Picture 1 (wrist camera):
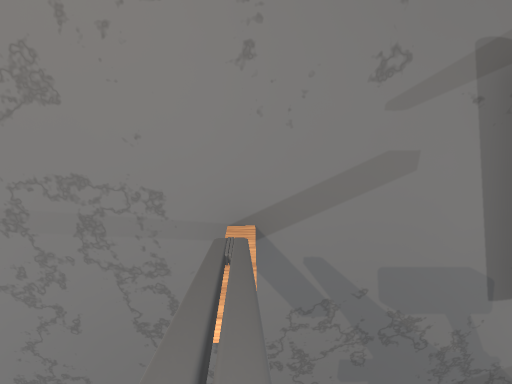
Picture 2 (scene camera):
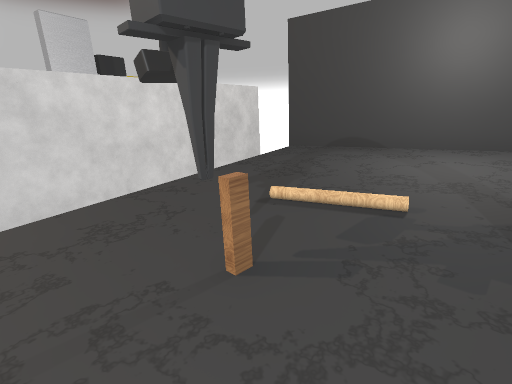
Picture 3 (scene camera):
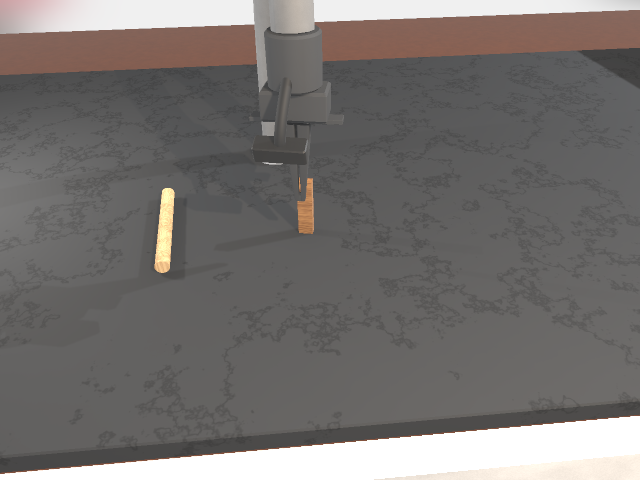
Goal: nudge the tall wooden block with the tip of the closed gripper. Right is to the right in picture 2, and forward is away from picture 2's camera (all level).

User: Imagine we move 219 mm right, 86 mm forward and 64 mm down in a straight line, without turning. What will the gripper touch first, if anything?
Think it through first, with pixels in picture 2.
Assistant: Path of the gripper's tip: [206, 179] to [386, 203]
Height above the table: 83 mm to 19 mm
Nothing is in the way.
Answer: Nothing
